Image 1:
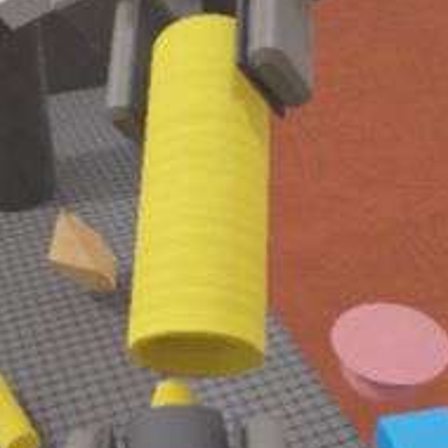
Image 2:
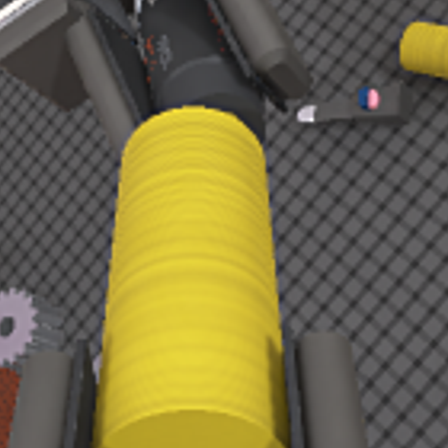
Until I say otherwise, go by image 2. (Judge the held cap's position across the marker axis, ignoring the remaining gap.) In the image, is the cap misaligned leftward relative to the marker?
Yes
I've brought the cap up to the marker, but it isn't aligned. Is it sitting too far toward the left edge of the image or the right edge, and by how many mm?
The left edge, 4.6 mm
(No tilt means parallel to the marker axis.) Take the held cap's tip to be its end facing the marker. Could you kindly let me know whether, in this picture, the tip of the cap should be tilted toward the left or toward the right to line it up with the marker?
The tip should be tilted toward the left.
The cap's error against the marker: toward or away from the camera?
Toward
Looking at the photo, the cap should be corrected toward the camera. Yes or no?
No
